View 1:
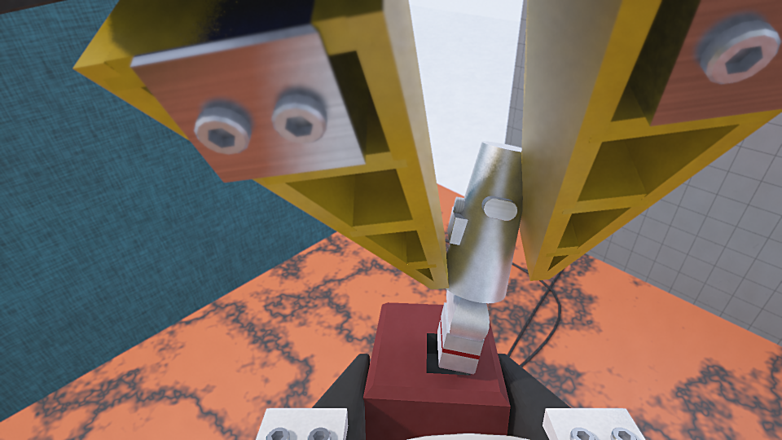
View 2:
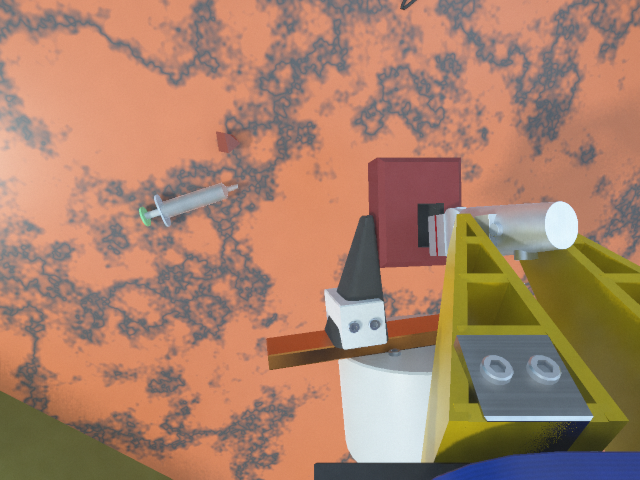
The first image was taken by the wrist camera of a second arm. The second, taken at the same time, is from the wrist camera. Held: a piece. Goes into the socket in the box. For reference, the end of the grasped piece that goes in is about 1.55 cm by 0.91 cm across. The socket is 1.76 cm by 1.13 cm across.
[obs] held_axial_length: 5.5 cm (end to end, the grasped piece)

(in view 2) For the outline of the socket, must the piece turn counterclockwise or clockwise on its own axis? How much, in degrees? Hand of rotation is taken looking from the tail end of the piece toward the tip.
0°
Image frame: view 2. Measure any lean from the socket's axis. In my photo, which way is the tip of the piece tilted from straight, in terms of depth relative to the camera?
Toward the camera
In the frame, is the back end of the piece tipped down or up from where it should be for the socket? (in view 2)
up
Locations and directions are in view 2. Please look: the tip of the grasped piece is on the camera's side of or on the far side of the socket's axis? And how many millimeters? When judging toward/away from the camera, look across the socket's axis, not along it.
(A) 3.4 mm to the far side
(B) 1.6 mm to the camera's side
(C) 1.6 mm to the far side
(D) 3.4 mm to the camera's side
C
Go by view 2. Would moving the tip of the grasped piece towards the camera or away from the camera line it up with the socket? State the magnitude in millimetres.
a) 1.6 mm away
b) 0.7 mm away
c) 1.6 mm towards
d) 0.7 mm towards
c
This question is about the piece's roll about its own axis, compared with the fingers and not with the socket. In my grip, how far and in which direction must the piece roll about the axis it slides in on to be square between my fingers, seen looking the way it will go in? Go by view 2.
2° clockwise
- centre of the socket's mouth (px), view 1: (447,352)
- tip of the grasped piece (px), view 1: (454,353)
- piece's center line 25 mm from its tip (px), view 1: (476,267)
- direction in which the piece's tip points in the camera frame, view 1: [-0.18, 0.94, 0.29]
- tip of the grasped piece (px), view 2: (438,236)
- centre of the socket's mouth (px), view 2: (431,225)
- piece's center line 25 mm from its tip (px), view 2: (482,232)
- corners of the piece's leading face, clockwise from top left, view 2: (428,217), (446,217), (448,254), (429,255)
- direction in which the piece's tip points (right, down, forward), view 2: [-0.32, 0.04, 0.95]
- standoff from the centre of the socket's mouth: 3.0 mm
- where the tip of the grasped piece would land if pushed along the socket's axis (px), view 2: (434,236)
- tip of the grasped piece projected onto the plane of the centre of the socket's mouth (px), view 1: (453,363)
